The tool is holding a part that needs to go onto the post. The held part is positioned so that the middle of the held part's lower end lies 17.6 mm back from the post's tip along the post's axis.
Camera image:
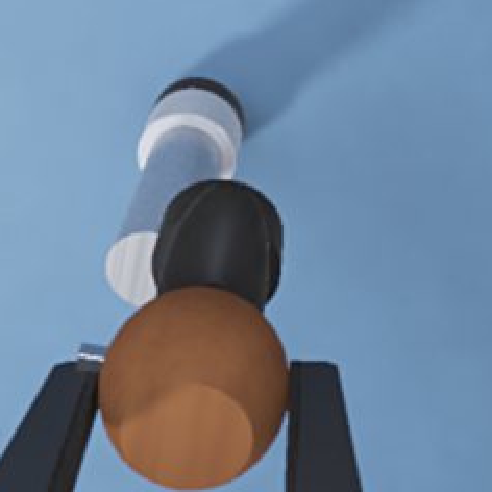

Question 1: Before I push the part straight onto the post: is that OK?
No. Move the part 13 mm left and 26 mm to the far side. Then push it straight on.
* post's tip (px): (151, 271)
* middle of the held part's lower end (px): (222, 232)
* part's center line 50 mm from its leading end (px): (196, 381)
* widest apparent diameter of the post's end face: 91 px
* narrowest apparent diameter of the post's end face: 75 px
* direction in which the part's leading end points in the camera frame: [0.00, -0.47, 0.88]
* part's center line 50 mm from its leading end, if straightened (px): (191, 381)
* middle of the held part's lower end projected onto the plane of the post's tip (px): (230, 193)
